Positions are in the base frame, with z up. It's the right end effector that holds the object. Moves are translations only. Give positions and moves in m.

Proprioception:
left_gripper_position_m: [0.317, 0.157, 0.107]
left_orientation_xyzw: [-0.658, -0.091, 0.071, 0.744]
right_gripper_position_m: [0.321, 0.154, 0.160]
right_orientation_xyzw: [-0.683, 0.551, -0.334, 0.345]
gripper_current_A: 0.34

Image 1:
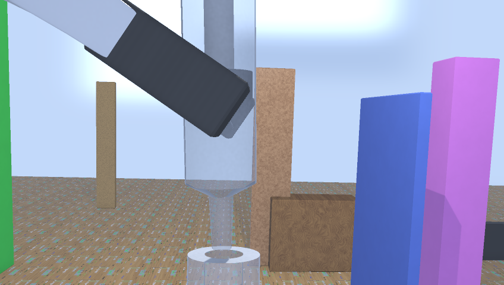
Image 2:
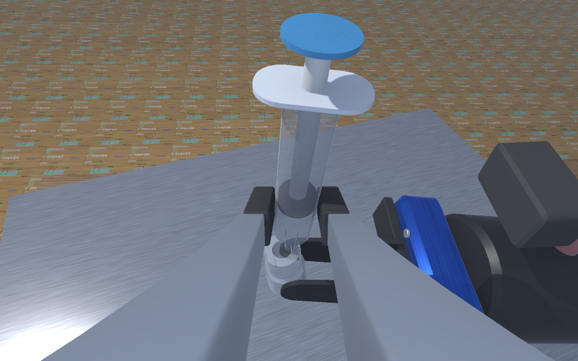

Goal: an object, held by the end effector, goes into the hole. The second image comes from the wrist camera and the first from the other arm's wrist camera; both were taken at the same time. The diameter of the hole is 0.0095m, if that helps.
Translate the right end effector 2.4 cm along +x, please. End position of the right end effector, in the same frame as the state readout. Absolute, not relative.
[0.345, 0.154, 0.160]

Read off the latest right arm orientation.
[-0.683, 0.551, -0.334, 0.345]
